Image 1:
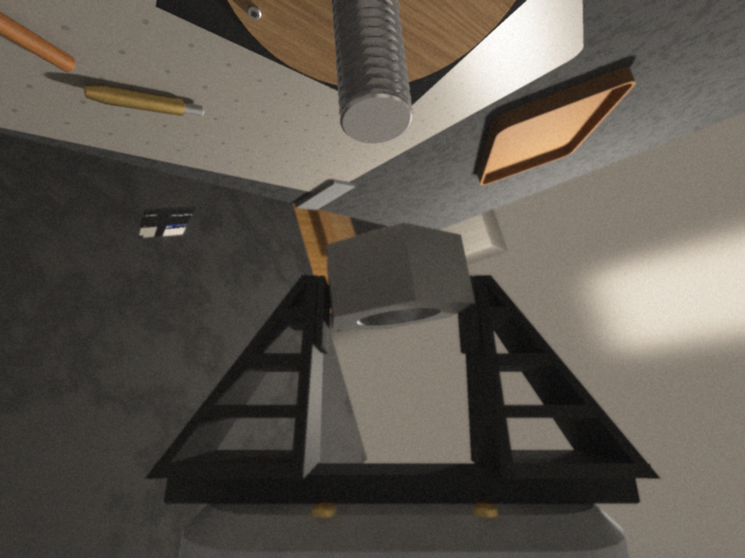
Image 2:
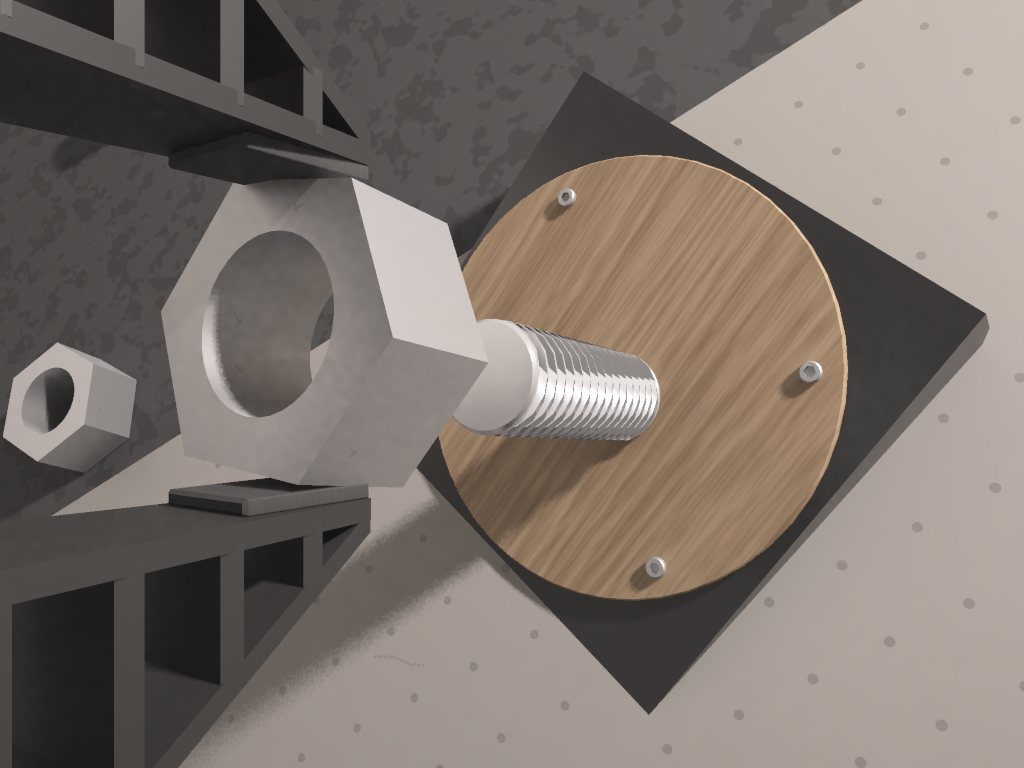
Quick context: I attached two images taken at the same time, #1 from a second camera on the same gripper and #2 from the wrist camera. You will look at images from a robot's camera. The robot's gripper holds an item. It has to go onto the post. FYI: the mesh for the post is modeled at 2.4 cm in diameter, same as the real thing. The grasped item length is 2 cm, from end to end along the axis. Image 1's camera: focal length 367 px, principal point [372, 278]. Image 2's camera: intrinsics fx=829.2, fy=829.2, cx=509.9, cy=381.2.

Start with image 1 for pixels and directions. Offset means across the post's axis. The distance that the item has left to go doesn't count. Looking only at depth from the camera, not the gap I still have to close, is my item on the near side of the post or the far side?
It's on the far side.

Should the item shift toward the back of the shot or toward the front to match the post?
Toward the front

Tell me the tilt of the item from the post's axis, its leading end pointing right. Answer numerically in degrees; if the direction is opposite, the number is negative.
-2

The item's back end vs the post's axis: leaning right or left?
Right
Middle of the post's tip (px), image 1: [376, 122]
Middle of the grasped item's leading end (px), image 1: [389, 252]
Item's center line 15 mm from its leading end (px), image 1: [396, 299]
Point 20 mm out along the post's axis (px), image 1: [382, 177]
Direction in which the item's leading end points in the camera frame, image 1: [-0.12, -0.96, 0.27]
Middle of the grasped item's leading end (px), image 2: [369, 347]
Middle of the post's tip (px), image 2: [485, 375]
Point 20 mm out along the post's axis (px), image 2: [423, 365]
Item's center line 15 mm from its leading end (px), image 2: [294, 330]
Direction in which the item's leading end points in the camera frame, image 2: [0.53, 0.12, 0.84]
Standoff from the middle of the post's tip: 42.1 mm
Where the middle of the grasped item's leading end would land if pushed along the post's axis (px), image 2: [514, 373]
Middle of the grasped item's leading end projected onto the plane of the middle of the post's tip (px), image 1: [377, 135]

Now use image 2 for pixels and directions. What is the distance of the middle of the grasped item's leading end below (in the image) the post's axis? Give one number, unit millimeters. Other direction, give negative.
-1.5

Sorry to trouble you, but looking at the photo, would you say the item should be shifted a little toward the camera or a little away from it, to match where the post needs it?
away

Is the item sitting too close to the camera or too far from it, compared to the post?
Too close
